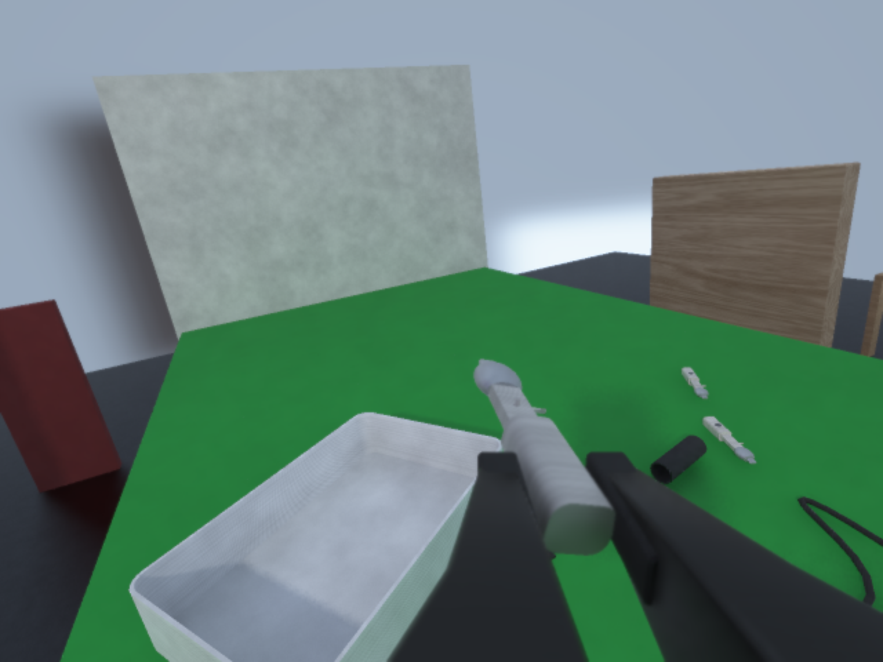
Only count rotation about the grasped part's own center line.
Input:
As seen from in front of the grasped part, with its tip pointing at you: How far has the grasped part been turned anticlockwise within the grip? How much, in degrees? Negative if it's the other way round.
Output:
12
